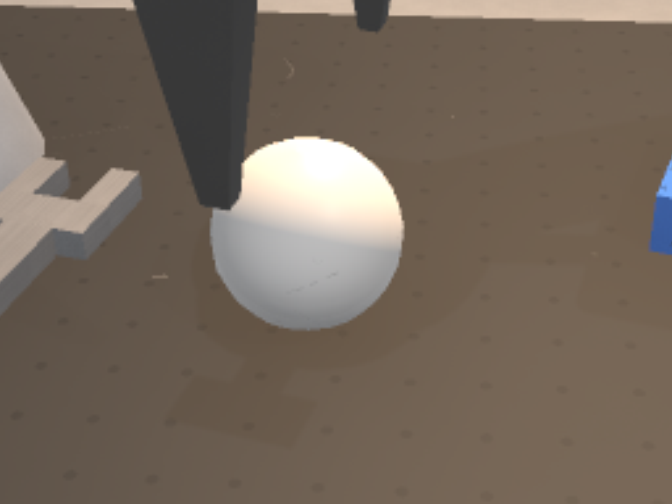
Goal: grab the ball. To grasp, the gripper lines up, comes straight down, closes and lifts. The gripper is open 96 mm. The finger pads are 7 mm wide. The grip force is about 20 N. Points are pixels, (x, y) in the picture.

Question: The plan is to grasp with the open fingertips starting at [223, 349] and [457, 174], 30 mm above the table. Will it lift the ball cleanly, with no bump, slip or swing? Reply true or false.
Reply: false
